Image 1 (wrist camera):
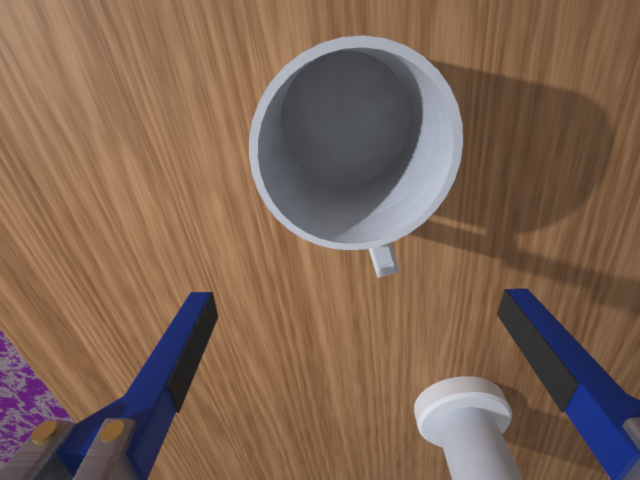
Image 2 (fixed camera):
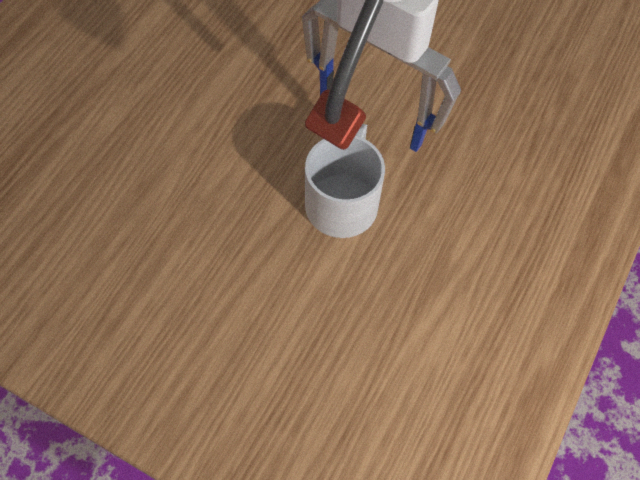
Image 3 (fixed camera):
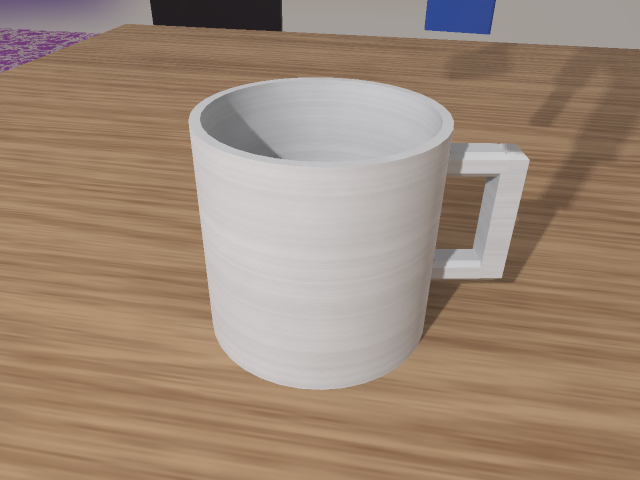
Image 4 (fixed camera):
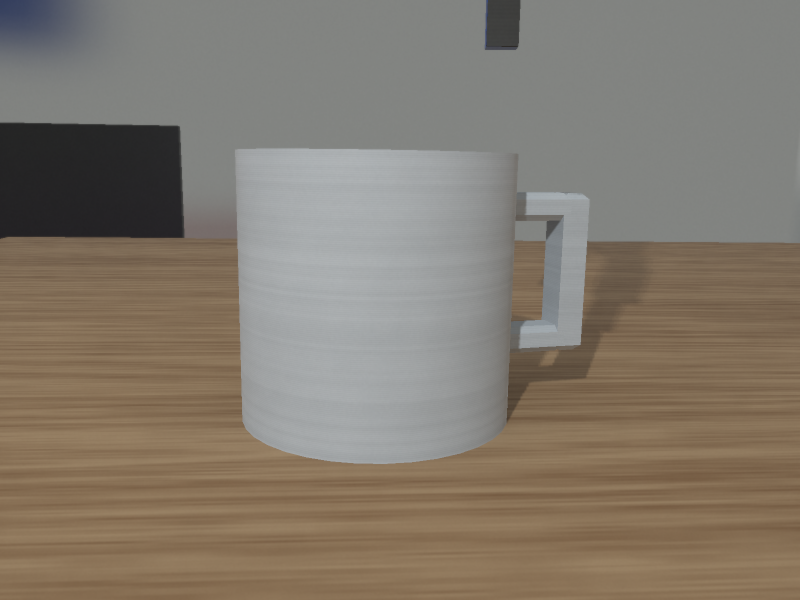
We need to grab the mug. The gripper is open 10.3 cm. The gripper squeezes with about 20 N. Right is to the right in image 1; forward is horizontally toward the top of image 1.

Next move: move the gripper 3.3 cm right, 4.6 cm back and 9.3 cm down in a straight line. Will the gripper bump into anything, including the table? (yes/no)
no
